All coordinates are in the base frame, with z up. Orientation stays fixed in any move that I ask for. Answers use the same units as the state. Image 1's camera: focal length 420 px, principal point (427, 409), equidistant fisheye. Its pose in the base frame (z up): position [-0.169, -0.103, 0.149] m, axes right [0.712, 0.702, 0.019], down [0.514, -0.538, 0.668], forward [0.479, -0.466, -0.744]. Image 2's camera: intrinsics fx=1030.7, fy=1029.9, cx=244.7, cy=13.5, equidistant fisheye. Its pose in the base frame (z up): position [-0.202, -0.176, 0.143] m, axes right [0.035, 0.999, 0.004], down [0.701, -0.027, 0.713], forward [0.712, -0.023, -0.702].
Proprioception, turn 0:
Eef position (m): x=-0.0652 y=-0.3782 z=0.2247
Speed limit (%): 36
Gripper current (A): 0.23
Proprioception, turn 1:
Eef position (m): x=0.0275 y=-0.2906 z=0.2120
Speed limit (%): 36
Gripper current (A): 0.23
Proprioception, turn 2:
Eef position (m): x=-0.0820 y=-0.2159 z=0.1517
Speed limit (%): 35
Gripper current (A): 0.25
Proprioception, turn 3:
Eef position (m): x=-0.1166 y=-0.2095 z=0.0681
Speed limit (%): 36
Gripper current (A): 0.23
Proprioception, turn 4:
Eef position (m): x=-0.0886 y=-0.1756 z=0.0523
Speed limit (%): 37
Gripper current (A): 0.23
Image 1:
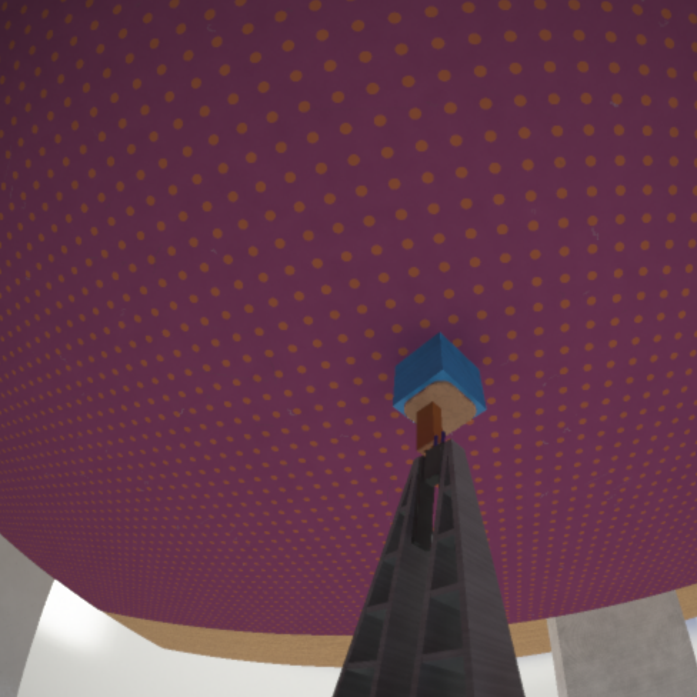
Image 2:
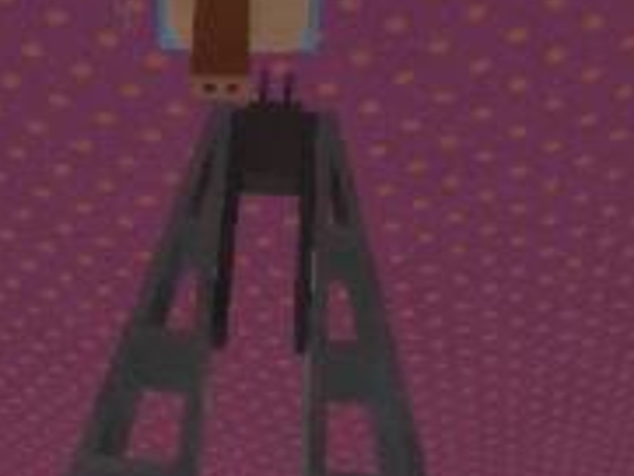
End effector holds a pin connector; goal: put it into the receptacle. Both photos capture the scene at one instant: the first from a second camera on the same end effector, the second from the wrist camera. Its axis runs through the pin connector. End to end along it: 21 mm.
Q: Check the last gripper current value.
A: 0.23 A
